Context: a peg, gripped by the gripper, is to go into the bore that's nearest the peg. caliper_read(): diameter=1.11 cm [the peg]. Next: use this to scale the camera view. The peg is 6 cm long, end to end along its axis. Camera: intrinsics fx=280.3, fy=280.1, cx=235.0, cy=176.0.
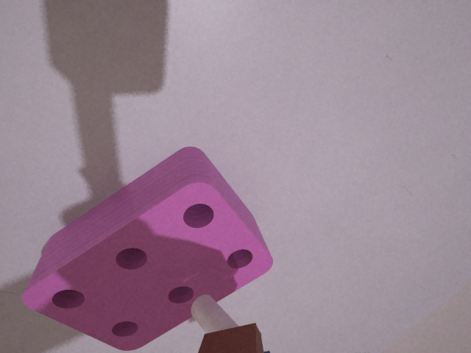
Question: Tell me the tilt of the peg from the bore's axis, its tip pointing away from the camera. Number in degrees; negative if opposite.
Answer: +17
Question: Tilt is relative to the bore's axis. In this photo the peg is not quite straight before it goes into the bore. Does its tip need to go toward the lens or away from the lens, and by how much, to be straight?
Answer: Toward the lens, 17°
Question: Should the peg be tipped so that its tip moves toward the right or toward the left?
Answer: Its tip should move toward the right.
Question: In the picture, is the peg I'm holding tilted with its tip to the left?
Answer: Yes
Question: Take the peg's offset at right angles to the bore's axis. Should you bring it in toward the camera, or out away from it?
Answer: Out away from it
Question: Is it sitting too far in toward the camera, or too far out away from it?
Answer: Too far in toward the camera
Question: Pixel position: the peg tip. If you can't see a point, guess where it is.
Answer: [200, 304]
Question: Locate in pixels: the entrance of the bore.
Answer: [181, 295]
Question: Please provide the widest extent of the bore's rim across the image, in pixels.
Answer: 26
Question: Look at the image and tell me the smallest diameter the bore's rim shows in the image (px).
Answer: 16
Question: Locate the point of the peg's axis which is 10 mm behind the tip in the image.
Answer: [211, 317]
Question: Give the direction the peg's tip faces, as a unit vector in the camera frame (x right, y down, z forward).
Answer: [-0.56, -0.18, 0.81]
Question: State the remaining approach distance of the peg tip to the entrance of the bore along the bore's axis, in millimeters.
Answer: 13.2 mm
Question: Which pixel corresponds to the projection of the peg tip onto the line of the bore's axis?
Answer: [183, 319]
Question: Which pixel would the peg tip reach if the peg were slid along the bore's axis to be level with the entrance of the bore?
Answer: [197, 280]
